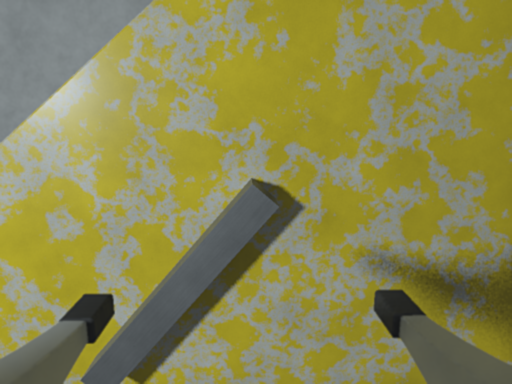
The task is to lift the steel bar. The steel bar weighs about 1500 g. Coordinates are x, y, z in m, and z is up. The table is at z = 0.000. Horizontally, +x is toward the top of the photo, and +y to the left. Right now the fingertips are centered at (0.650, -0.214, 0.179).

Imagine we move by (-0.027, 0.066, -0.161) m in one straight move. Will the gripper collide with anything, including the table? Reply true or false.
true
